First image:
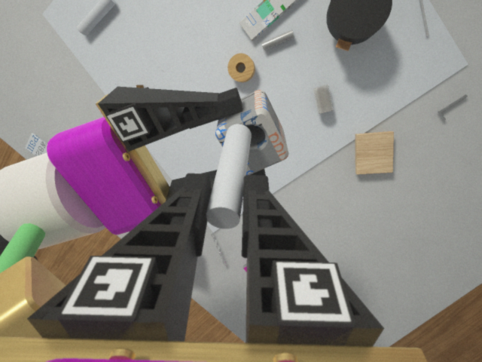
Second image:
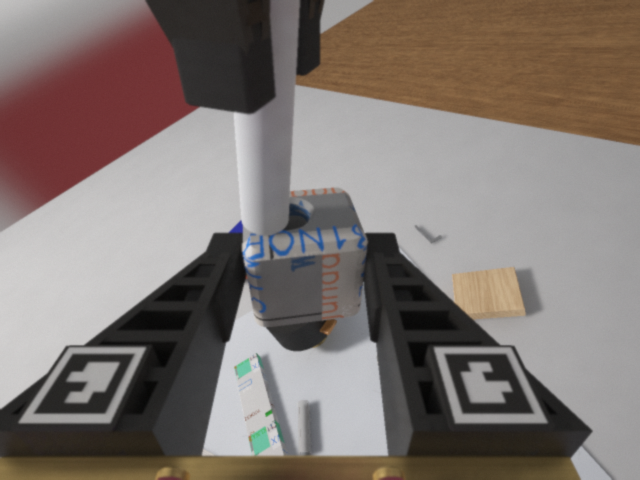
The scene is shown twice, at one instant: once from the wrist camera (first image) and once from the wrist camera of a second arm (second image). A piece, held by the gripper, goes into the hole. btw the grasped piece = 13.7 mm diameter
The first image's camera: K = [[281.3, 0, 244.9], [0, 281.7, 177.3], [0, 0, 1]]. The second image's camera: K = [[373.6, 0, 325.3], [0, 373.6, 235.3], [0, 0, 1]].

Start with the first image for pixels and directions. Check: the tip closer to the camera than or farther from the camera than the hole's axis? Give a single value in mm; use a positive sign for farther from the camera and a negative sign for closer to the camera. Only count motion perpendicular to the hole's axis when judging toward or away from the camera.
-3.3

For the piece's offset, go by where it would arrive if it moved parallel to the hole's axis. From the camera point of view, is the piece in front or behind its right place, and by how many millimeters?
In front, 3.3 mm

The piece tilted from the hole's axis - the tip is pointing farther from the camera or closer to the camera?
Closer

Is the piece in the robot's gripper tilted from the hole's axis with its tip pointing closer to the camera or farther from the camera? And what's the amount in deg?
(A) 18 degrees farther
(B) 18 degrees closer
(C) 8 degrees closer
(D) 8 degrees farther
C
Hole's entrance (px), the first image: (252, 138)
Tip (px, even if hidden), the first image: (239, 133)
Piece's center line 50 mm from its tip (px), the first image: (226, 201)
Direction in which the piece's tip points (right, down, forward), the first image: [0.09, -0.68, 0.73]
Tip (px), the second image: (265, 220)
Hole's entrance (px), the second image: (285, 212)
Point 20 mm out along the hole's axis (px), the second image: (281, 153)
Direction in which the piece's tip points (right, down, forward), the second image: [-0.11, 0.69, 0.71]
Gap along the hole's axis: 1.1 mm
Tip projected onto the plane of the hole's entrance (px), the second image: (265, 223)
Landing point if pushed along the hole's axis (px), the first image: (239, 132)

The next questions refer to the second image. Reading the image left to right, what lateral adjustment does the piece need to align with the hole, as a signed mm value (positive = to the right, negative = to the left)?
+6.4 mm

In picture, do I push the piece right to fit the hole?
Yes
